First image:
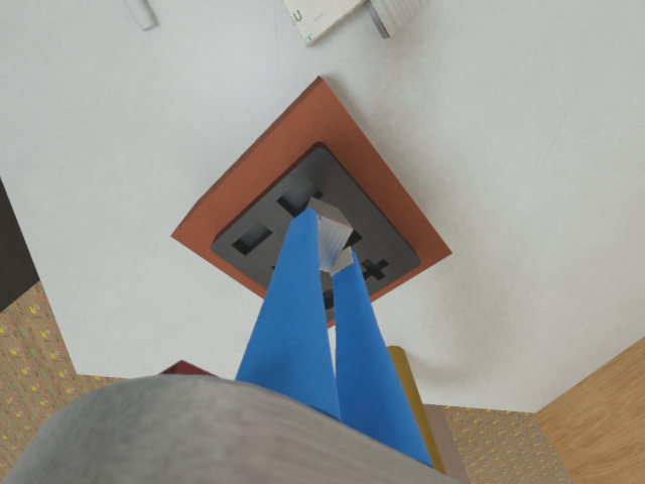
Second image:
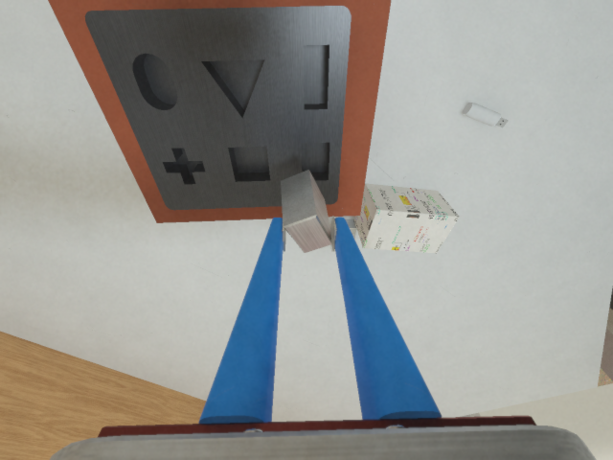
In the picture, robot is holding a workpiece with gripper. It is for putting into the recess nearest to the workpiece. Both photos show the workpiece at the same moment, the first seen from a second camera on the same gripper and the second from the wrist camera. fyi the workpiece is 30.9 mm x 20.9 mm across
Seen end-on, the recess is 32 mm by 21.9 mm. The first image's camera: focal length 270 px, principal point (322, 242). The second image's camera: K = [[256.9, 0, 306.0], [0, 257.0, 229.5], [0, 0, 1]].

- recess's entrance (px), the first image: (299, 197)
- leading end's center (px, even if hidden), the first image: (315, 221)
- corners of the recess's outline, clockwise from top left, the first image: (276, 201), (305, 175), (323, 194), (295, 218)
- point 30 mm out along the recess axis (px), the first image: (299, 215)
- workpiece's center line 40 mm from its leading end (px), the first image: (325, 244)
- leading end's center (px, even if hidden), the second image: (303, 189)
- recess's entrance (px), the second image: (315, 162)
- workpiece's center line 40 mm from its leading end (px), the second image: (309, 233)
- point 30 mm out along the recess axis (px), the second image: (318, 181)
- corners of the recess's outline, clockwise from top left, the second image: (301, 143), (330, 142), (328, 180), (302, 181)
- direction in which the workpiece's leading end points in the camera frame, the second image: [-0.10, -0.77, 0.63]
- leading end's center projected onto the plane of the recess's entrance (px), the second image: (302, 169)
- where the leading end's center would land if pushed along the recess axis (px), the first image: (314, 202)
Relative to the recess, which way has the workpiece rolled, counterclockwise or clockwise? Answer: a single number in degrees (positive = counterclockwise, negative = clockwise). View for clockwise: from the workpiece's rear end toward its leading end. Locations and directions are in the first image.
23
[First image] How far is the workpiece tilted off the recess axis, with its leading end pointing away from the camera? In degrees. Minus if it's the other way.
10
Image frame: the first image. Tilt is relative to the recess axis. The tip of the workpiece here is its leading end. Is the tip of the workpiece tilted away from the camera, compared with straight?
Yes
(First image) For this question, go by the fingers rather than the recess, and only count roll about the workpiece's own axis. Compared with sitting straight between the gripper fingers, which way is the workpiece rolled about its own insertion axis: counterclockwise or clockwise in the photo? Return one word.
counterclockwise
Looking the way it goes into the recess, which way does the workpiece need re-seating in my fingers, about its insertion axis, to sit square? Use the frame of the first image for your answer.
Clockwise
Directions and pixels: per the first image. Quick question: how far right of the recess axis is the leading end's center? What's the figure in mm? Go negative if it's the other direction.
11.4
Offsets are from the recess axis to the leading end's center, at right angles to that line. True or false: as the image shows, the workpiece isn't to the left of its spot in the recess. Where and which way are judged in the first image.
True
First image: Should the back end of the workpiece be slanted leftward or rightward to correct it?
It should be slanted leftward.
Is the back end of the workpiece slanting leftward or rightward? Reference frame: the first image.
It slants rightward.
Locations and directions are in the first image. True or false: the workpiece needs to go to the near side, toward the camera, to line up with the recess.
True
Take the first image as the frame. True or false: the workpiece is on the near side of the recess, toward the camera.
False
